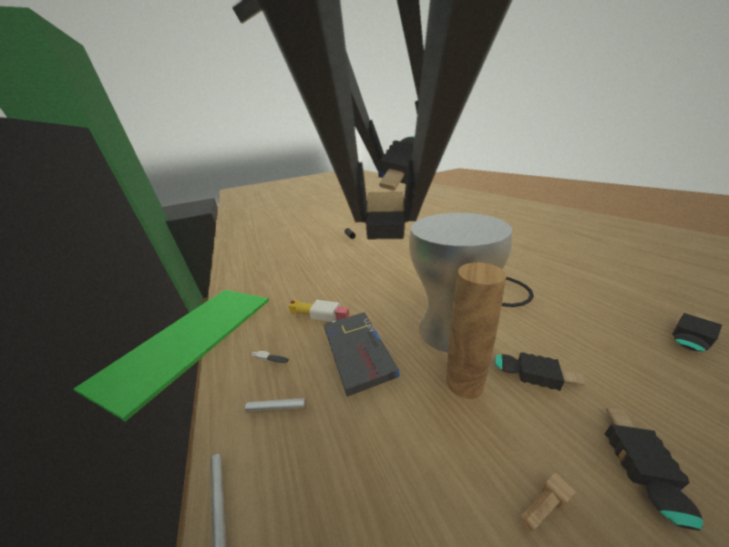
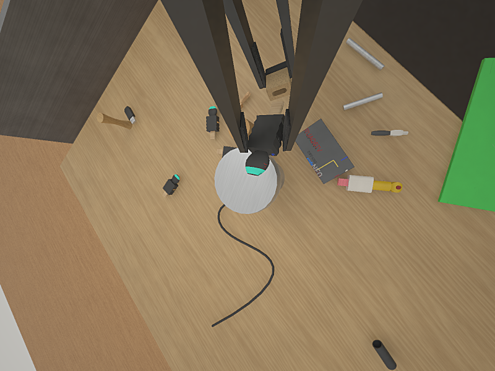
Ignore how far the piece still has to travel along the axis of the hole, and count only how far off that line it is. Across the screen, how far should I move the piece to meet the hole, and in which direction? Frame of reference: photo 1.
1.0 mm to the left

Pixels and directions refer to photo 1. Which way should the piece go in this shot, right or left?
It should go left.

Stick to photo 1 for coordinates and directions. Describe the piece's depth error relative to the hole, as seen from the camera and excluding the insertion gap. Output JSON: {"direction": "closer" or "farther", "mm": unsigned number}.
{"direction": "closer", "mm": 1.0}

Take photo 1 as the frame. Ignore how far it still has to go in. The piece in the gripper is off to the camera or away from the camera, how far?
To the camera, 1.0 mm.

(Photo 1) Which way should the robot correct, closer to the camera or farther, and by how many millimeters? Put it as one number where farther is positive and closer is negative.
+1.0 mm

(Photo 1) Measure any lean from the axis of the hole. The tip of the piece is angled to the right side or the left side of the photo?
It is angled to the left side.
